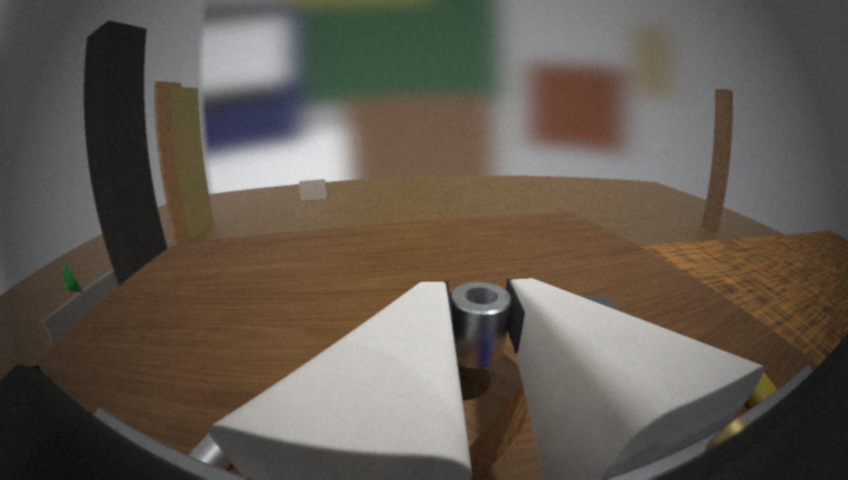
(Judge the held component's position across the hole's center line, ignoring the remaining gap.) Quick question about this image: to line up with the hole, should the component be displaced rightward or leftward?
It should be displaced leftward.

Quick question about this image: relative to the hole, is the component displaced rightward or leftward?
It's displaced rightward.

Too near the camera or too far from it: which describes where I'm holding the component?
Too far from it.

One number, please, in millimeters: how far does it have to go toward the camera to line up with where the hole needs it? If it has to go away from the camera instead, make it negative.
+1.8 mm

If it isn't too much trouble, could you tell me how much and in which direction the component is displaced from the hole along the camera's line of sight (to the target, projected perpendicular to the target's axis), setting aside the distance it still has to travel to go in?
1.8 mm away from the camera
